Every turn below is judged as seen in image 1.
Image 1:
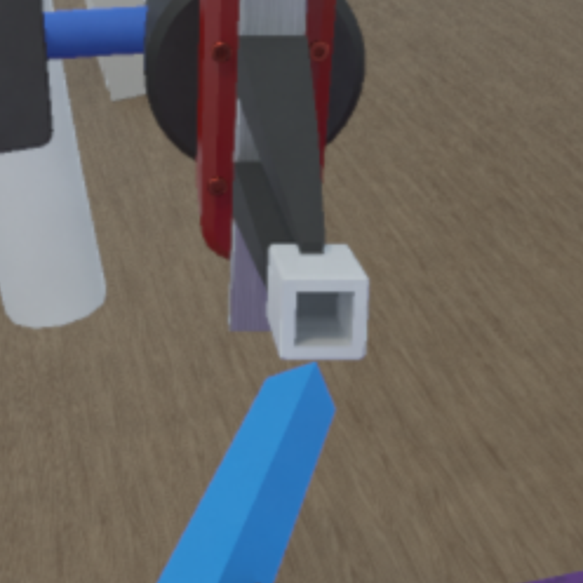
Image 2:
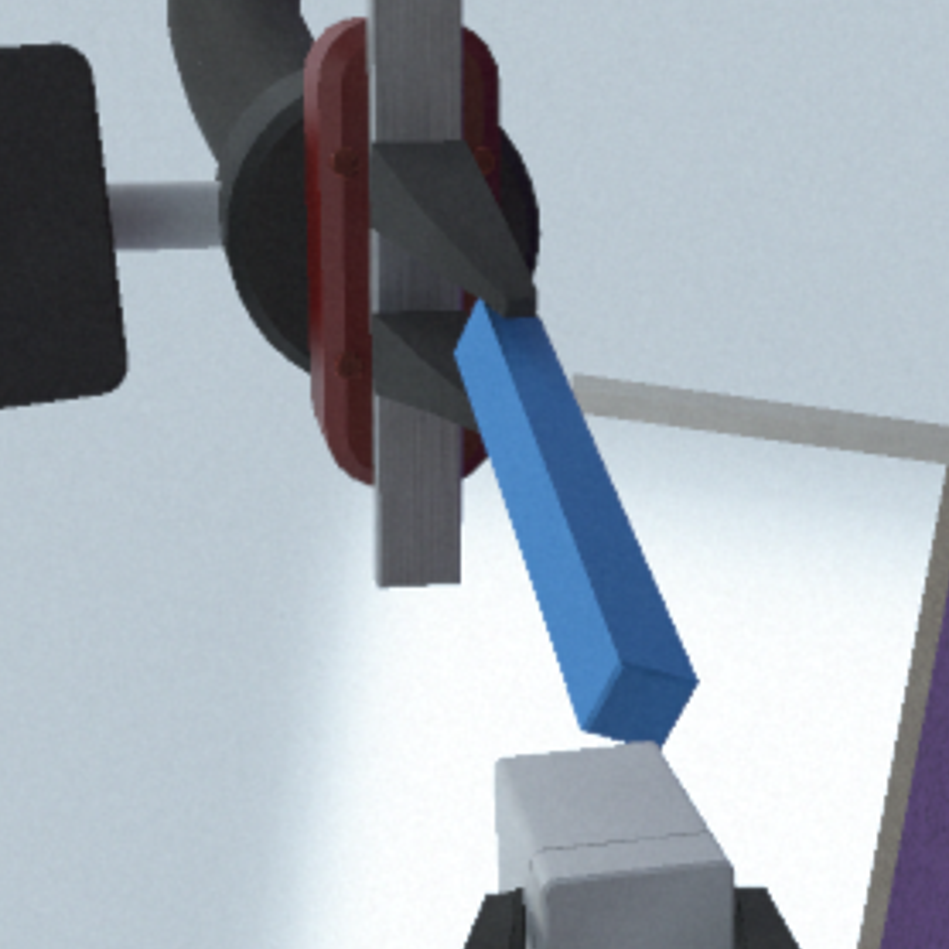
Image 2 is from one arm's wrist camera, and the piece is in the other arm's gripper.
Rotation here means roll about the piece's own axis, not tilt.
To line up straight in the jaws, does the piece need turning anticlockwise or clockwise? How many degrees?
21 degrees clockwise
